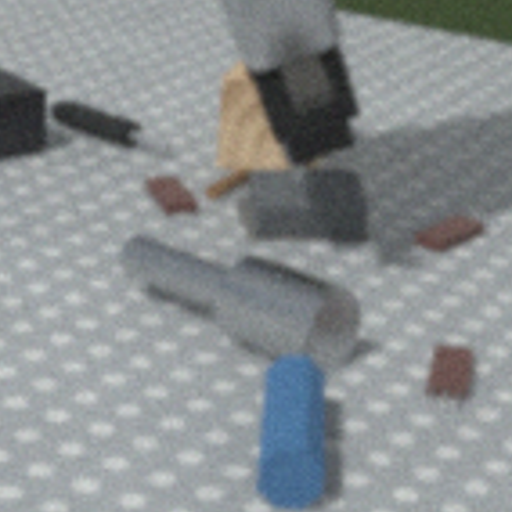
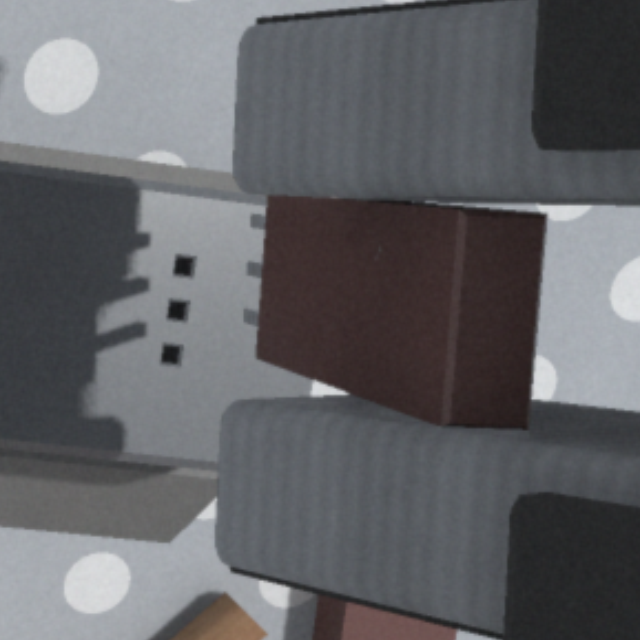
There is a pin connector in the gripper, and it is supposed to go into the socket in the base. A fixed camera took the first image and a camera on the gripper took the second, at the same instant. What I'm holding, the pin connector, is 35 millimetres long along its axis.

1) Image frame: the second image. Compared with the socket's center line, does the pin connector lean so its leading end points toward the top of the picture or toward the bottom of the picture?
up
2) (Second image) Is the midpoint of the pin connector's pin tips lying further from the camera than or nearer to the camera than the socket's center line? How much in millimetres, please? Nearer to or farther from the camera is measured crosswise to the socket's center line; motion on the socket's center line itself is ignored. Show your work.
The second image: leading end at (254, 268), socket at (178, 310)
The first image: leading end at (294, 175), socket at (293, 188)
Let g be the gap along the axis, d the offset away from the second image's camera, and s the offset downward in the second image
s ≈ -4.0 mm
In the second image it looks 4.6 mm out along the axis: 0.49 g + 0.87 d + 0.03 s = 4.6
In the first image it looks 4.4 mm out along the axis: 0.83 g - 0.11 d + 0.55 s = 4.4
Solving: g = 8.1 mm, d = 0.9 mm
Answer: 0.9 mm further
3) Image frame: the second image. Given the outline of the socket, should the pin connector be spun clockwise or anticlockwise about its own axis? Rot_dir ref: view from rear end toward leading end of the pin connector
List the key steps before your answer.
Across its leading end, its midline runs from (250, 322) to (258, 213)
Matched to the socket, that would run from (245, 322) to (263, 213)
So it's rolled about 5° anticlockwise
Answer: clockwise
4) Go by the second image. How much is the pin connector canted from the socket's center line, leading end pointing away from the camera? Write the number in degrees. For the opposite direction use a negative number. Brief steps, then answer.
If it were straight, the pin connector would be seen about 31° from end-on
It's seen about 20° from end-on
Its rear end leans 31 - 20 = 11° nearer to the camera, so its leading end points further from the camera
Answer: 11
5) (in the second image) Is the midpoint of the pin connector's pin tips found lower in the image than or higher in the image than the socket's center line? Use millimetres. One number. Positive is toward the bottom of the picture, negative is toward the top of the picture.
-4.0
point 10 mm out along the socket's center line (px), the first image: (296, 164)
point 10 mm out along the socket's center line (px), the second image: (249, 323)
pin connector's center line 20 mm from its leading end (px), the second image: (373, 294)
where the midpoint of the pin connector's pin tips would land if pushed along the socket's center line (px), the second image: (196, 261)
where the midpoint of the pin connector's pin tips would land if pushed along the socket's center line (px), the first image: (292, 195)
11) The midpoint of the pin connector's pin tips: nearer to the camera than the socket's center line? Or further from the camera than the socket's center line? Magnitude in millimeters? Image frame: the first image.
4.1 mm nearer
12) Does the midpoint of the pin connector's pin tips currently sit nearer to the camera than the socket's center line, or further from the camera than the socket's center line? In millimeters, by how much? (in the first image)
4.1 mm nearer
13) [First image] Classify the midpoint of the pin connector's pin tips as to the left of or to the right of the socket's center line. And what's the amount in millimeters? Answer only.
0.1 mm left
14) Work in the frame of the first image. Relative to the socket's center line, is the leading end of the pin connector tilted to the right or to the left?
left
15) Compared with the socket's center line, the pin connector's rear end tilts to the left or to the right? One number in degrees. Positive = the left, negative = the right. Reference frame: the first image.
-10
